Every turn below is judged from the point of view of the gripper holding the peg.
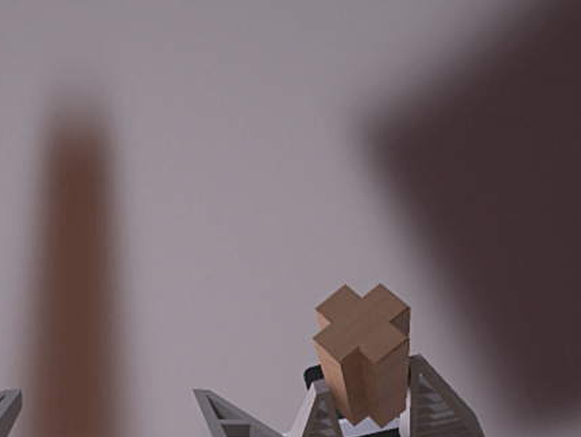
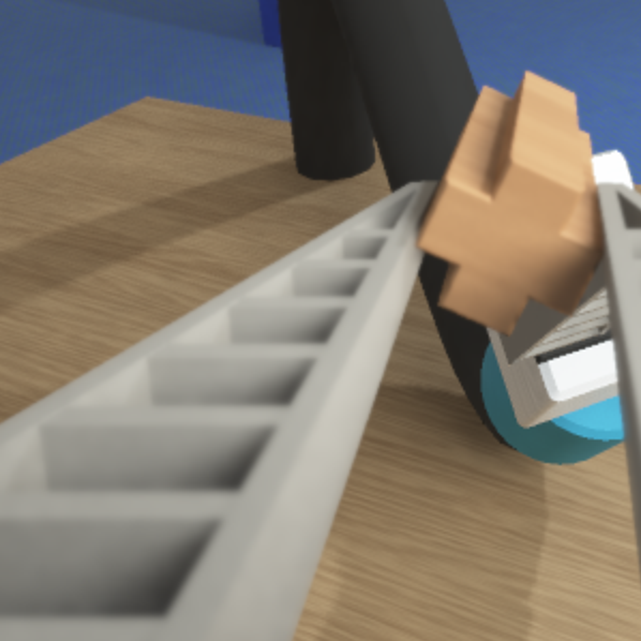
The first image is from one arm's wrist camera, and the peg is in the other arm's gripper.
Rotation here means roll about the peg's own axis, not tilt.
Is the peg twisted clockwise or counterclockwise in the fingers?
clockwise
